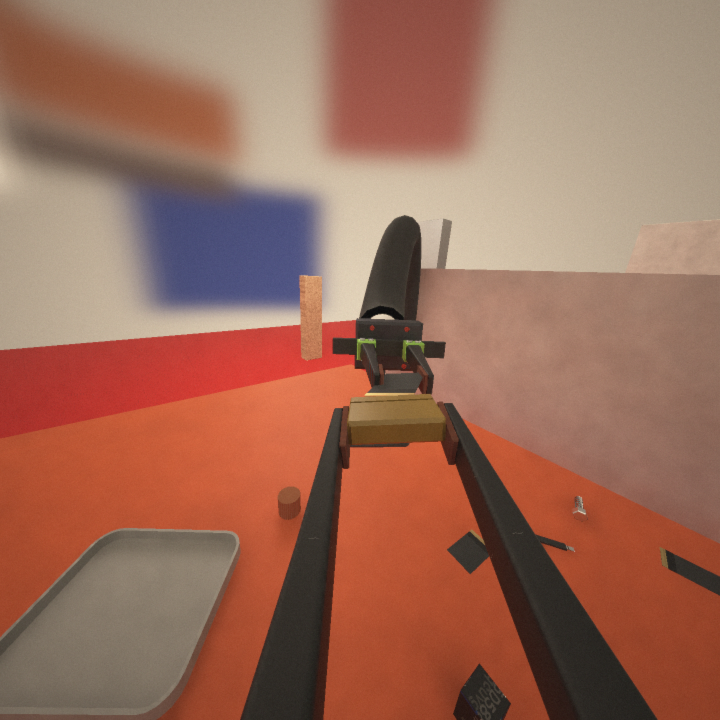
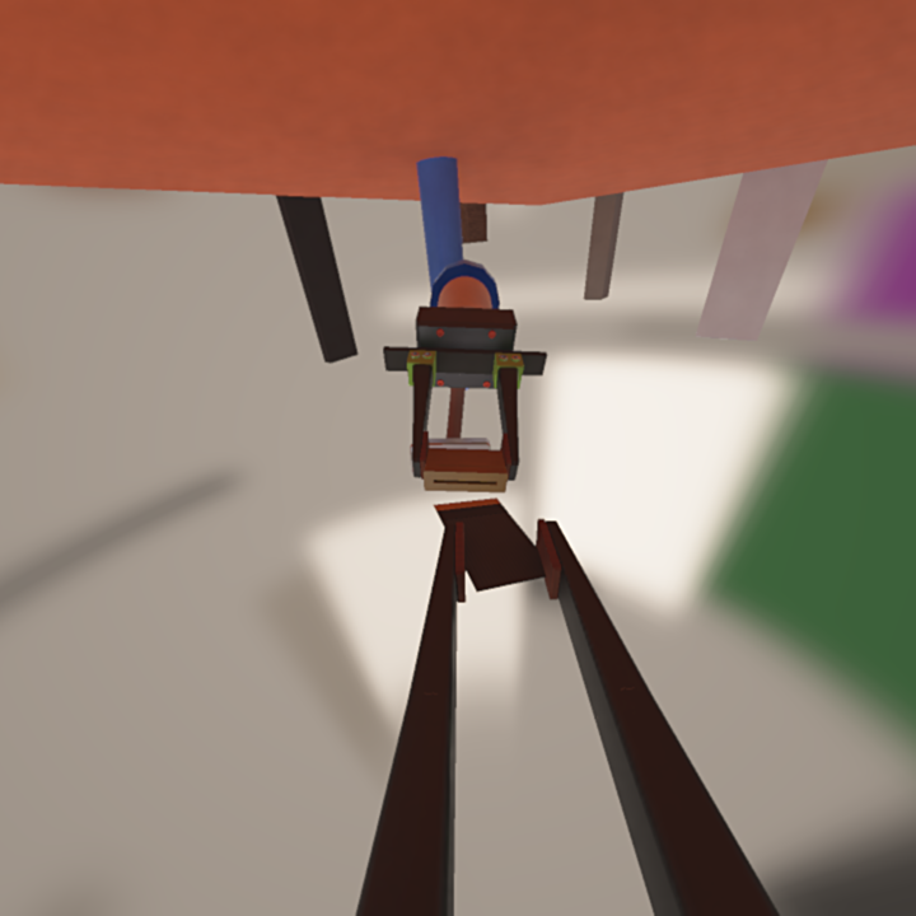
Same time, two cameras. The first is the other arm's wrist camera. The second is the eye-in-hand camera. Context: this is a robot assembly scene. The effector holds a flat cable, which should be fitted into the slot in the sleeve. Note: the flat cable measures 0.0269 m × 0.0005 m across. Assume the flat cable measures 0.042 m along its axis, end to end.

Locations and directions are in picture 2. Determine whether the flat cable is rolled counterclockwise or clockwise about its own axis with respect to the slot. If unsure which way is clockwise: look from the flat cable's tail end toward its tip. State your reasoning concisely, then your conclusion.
Across its tip, its midline runs from (434, 504) to (495, 498)
Matched to the slot, that would run from (434, 507) to (495, 495)
So it's rolled about 5° clockwise
Answer: clockwise
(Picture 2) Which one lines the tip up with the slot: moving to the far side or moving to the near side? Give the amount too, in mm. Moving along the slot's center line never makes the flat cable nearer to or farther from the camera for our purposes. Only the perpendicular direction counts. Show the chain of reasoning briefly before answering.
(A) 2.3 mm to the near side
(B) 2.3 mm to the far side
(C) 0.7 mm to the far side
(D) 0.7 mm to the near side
Tip at (466, 501), slot at (465, 482)
Gap along the axis ≈ 17.2 mm
Pushed straight in, it lands at (465, 477)
Its miss has a component of 4.5 px to the near side
Scale that way ≈ 1.92 px/mm
Offset = 4.5 / 1.92 = 2.3 mm
Answer: B
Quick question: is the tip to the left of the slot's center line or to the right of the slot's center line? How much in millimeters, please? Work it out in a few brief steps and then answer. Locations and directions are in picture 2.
Tip at (466, 501), slot at (465, 482)
Gap along the axis ≈ 17.2 mm
Pushed straight in, it lands at (465, 477)
Its miss has a component of 0.2 px right
Scale that way ≈ 2.28 px/mm
Offset = 0.2 / 2.28 = 0.1 mm
Answer: right, 0.1 mm
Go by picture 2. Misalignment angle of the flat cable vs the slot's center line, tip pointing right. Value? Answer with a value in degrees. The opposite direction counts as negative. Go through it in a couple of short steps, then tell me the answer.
Tip at (466, 501)
30 mm back along its center line: (500, 554)
If it were straight, that would be at (467, 559)
The difference has a component of 33.5 px right
At about 3.19 px/mm, that's 33.5 / 3.19 = 10.5 mm
Its tail end leans asin(10.5 / 30) = 20° that way, so its tip points left
Answer: -20
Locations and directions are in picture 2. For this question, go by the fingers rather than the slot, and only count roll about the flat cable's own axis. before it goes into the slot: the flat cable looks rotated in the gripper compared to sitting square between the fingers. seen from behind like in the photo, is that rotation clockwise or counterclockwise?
clockwise
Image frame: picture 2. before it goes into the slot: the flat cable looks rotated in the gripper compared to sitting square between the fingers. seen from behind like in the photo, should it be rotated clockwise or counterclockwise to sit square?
counterclockwise
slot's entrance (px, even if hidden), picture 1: (390, 405)
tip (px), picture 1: (387, 396)
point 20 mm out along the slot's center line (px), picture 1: (387, 389)
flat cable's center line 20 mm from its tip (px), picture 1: (397, 383)
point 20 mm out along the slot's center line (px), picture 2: (466, 510)
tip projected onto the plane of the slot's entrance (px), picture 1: (390, 410)
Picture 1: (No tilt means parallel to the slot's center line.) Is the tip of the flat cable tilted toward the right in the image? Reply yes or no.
no
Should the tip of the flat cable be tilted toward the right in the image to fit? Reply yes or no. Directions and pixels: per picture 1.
yes
